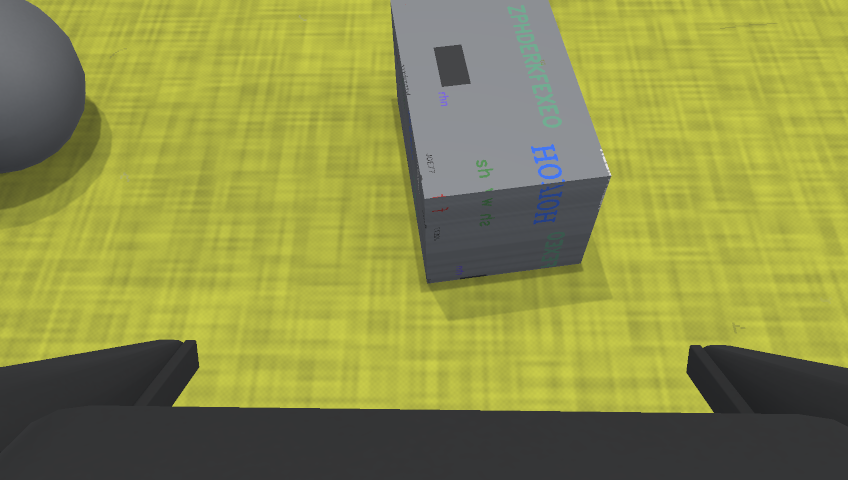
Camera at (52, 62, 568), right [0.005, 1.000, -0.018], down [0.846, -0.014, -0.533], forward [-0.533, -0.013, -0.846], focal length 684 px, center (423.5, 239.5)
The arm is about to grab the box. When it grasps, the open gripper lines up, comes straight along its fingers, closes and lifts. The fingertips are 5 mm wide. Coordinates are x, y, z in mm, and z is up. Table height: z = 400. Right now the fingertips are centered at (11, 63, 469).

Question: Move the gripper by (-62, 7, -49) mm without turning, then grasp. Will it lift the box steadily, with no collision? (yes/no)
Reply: yes

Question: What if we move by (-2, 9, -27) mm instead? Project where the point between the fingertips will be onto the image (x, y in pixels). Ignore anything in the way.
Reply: (488, 400)

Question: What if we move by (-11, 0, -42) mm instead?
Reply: (439, 382)

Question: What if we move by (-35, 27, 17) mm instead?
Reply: (608, 107)

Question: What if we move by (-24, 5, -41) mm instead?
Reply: (459, 326)

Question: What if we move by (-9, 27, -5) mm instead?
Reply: (603, 313)

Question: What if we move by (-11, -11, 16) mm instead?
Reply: (359, 241)

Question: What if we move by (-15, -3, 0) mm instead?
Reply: (421, 273)
